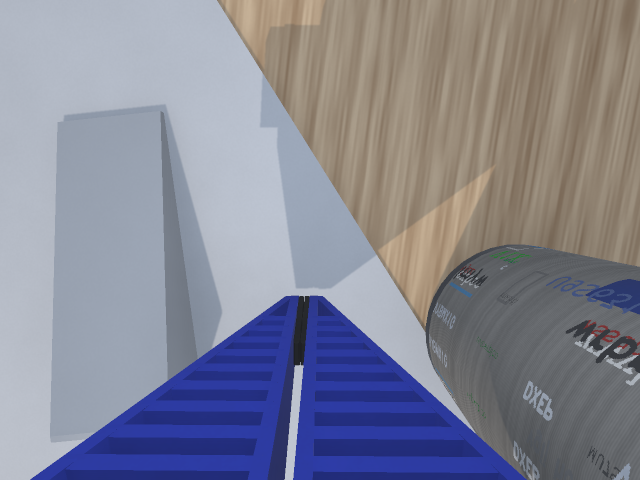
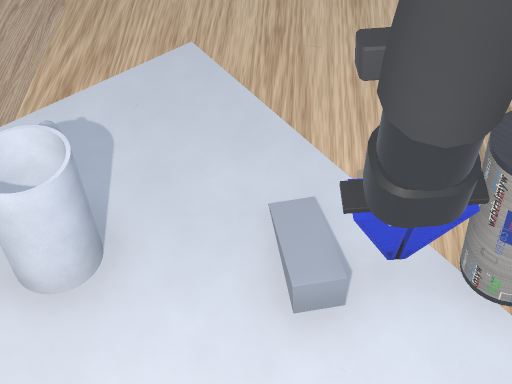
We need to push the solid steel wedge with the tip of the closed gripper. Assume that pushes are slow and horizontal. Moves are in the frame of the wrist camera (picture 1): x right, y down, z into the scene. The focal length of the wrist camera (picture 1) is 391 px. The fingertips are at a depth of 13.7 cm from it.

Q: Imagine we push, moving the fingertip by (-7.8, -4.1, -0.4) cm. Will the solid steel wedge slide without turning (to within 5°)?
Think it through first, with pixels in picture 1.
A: The push goes from (304, 305) to (77, 186).
In picture 1, it goes mostly left.
The center of mass is at (125, 302).
The push's line passes above the center of mass.
Pushing left, above the center of mass, turns it counterclockwise.
Answer: No.
